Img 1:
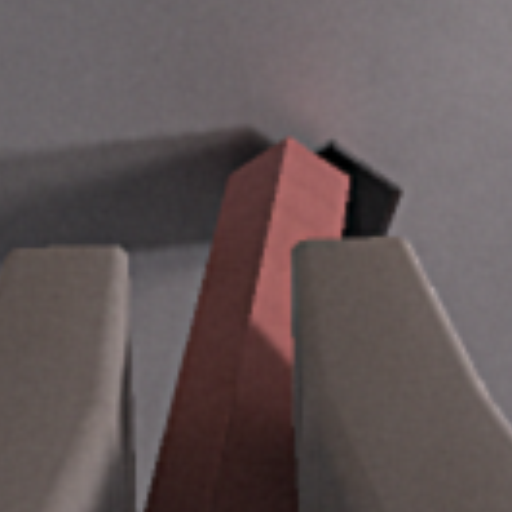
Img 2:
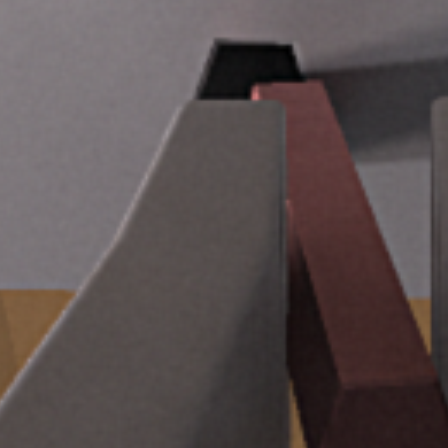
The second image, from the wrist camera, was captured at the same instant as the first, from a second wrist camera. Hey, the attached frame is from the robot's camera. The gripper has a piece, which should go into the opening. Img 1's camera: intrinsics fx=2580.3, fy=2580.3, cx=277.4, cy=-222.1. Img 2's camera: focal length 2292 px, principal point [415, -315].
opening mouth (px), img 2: [254, 92]

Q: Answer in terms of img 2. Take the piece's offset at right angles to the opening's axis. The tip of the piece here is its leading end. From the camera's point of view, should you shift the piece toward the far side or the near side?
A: The near side

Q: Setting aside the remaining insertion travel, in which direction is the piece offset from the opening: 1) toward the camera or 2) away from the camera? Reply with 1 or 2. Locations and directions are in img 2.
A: 2

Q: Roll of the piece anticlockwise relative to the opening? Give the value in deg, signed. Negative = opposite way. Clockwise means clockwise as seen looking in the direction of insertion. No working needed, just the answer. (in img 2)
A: 2
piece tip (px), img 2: [288, 126]

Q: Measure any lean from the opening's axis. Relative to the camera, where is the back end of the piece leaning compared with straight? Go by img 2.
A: Toward the camera
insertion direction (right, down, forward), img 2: [-0.03, -0.18, 0.98]
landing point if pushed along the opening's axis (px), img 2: [289, 117]
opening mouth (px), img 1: [328, 212]
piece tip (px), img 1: [290, 193]
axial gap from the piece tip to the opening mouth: 0.2 cm
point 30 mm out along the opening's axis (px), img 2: [232, 283]
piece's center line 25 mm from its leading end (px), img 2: [327, 248]
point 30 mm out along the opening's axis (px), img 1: [357, 420]
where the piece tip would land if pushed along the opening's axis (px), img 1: [289, 184]

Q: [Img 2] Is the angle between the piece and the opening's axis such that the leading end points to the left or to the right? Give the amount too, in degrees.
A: 6° left

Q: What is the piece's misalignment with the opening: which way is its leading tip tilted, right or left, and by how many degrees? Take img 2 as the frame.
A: Left, 6 degrees
